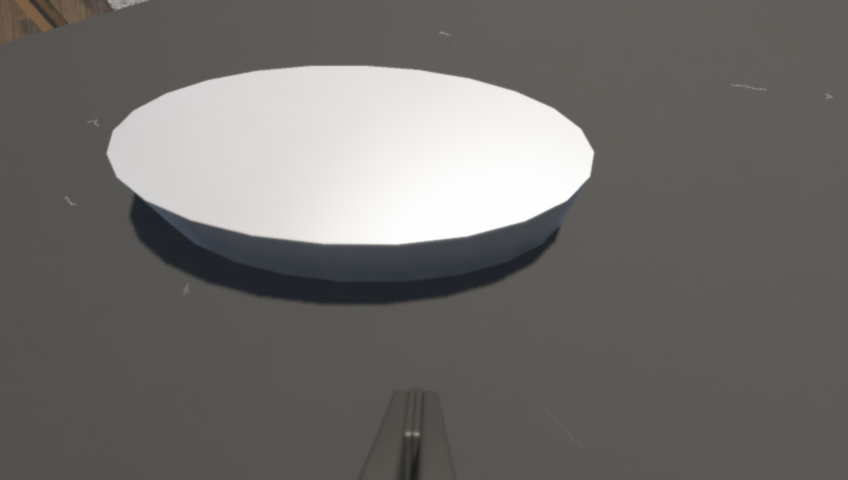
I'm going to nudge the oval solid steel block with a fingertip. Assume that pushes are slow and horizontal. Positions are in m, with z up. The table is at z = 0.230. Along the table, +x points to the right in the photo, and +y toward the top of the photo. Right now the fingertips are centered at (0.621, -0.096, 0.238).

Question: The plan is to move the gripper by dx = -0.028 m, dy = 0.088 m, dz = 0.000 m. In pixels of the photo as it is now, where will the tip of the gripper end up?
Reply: (351, 183)

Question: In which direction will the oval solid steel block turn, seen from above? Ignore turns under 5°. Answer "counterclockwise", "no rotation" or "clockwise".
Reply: no rotation

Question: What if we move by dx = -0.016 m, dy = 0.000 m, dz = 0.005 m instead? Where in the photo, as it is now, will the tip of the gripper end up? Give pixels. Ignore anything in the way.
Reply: (361, 406)

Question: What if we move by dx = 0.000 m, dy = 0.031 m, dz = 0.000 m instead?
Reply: (416, 312)

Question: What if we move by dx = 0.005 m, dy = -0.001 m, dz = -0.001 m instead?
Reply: (433, 411)
